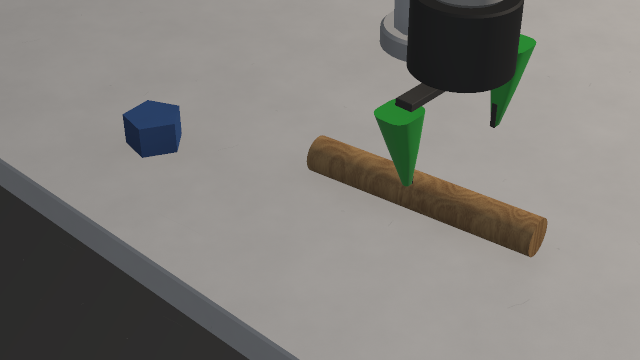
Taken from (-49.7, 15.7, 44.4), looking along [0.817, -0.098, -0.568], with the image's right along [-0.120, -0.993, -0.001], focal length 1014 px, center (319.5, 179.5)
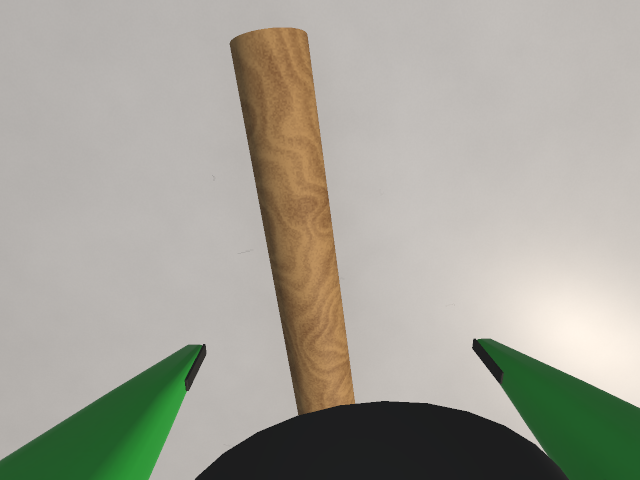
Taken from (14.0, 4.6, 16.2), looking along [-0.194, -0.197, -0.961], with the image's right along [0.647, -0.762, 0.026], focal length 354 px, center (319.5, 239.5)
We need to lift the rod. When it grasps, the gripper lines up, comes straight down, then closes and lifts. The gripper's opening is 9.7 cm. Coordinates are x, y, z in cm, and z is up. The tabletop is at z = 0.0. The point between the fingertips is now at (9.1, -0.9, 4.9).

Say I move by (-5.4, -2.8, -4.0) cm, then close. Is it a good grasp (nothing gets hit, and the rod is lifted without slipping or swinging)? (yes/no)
yes

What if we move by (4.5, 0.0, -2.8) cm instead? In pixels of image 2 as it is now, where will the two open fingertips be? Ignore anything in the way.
(289, 235) and (521, 232)

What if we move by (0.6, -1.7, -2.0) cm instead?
(262, 334) and (489, 330)

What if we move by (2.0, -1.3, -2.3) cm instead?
(274, 301) and (503, 297)
